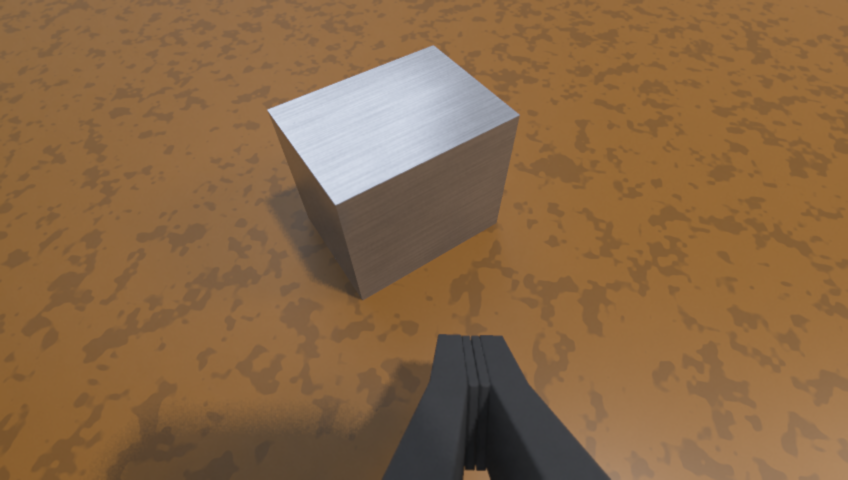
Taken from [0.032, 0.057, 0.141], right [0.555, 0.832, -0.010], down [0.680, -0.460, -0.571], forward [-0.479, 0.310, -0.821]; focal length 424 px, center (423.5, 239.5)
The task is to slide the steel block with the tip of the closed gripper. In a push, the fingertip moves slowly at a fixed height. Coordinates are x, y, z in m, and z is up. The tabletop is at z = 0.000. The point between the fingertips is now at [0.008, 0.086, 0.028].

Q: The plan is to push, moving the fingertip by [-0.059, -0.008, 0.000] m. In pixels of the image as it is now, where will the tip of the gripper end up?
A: [341, 236]

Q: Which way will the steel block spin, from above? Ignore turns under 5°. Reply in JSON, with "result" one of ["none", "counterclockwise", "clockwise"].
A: {"result": "clockwise"}
